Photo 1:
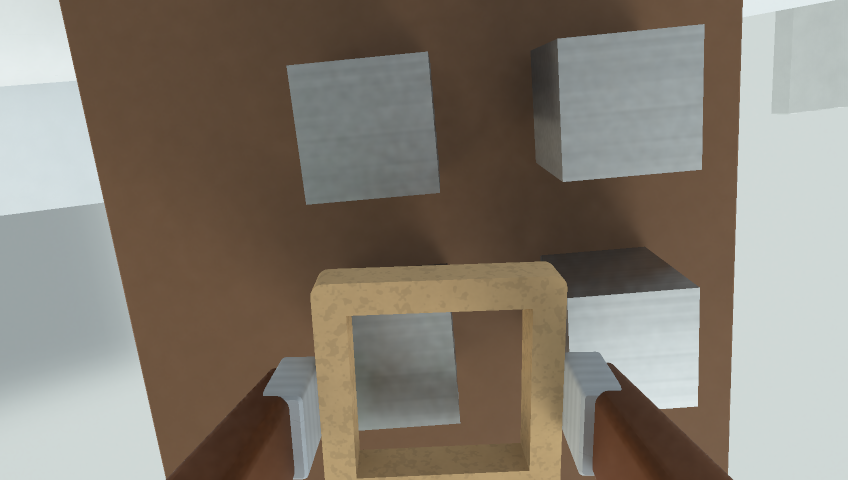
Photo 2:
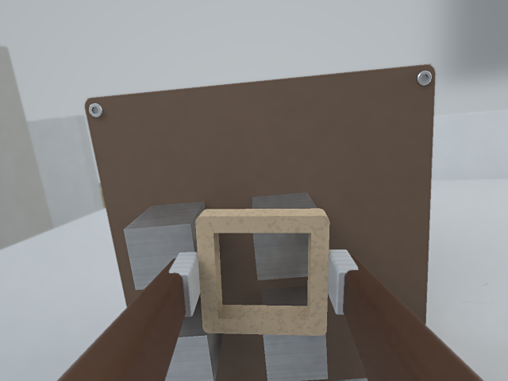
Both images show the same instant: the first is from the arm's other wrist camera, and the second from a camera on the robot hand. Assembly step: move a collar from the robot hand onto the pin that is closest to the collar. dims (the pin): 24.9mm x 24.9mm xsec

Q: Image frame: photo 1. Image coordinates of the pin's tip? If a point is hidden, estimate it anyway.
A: [392, 371]
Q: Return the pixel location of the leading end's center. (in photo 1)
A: [438, 373]
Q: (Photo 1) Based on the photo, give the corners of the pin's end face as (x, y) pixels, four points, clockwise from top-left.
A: [322, 317], [450, 307], [460, 423], [338, 432]
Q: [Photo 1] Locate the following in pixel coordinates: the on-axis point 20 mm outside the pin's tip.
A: [383, 426]
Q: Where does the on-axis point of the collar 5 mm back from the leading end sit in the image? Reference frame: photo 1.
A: [440, 386]
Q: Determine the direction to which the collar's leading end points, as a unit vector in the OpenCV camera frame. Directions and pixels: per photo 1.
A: [-0.03, -0.25, 0.97]
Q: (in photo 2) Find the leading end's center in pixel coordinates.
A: [263, 266]
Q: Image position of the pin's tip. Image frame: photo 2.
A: [287, 247]
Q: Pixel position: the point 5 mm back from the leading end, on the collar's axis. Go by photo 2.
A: [263, 272]
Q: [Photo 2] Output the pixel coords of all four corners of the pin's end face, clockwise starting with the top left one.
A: [251, 218], [320, 212], [323, 275], [257, 280]
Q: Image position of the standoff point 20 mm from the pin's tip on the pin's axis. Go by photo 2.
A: [294, 274]
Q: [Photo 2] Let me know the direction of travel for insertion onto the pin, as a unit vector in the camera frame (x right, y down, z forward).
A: [0.01, -0.23, 0.97]
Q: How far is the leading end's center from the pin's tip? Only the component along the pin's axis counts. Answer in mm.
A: 7.7 mm
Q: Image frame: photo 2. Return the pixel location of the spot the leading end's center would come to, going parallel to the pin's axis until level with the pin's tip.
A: [263, 256]
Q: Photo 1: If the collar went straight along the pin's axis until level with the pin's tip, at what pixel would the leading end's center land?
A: [438, 355]
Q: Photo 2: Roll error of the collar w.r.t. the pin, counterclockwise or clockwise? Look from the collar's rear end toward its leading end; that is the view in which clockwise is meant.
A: Clockwise
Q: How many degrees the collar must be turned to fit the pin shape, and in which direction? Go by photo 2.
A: 4° counterclockwise
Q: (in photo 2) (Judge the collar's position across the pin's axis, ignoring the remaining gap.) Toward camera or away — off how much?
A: 2.4 mm away from the camera.
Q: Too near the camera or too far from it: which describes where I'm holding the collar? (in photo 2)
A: Too far from it.
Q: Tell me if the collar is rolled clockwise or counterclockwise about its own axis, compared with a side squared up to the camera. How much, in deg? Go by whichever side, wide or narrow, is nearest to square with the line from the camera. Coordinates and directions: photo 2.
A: 6 deg counterclockwise
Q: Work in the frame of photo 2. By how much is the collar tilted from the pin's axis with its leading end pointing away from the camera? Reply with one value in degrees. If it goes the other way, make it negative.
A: +1
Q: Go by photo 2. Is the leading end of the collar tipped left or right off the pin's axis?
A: Right
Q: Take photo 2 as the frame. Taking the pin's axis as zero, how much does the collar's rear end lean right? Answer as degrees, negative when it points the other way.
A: -3
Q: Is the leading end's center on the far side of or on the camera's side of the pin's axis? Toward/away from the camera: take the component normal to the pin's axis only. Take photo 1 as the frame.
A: Camera's side
